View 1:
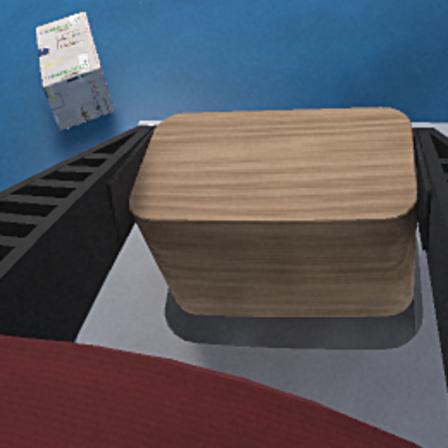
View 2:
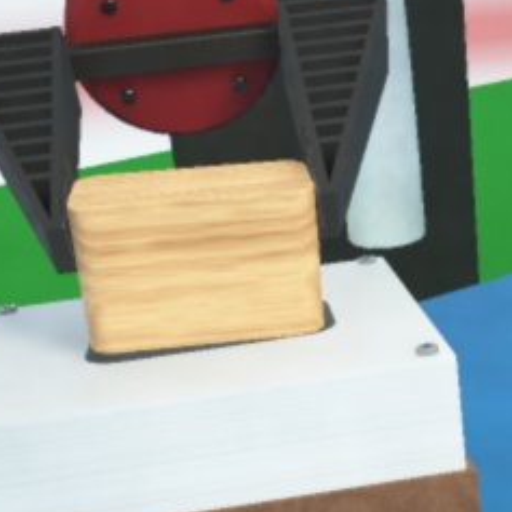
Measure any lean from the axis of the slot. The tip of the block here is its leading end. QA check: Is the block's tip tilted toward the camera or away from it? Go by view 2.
The tip is tilted 6° away from the camera.
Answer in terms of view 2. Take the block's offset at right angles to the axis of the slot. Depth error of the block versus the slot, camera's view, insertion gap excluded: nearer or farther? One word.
nearer
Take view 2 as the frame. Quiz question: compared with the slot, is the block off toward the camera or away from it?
Toward it
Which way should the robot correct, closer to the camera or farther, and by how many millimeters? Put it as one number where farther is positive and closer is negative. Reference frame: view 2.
+3.0 mm
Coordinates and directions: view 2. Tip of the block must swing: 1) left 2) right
2
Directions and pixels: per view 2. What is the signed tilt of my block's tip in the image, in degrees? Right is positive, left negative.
-3°
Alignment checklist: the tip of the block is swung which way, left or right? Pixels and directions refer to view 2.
left
